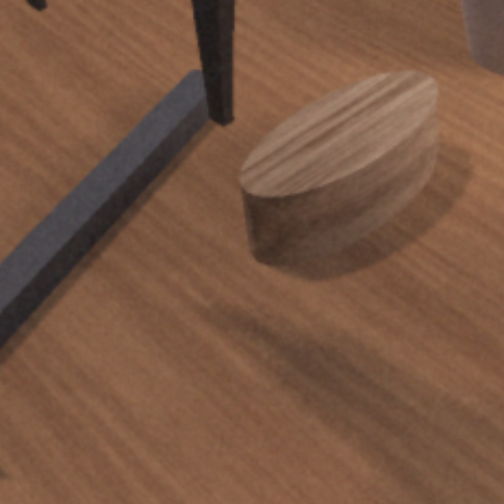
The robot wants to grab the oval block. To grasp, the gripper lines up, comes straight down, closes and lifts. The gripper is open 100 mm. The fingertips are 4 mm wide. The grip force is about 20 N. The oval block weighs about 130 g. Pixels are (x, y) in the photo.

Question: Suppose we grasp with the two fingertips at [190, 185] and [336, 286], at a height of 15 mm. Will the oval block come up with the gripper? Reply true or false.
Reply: false
